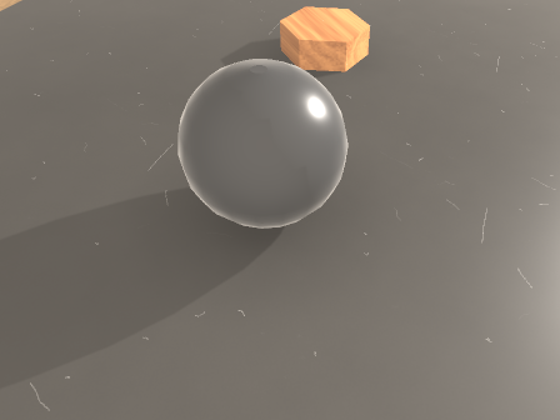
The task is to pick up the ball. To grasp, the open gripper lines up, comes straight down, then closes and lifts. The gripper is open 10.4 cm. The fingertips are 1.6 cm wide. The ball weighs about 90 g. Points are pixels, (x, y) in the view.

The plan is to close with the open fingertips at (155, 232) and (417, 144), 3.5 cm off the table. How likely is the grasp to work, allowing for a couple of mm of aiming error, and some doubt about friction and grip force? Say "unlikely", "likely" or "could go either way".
unlikely
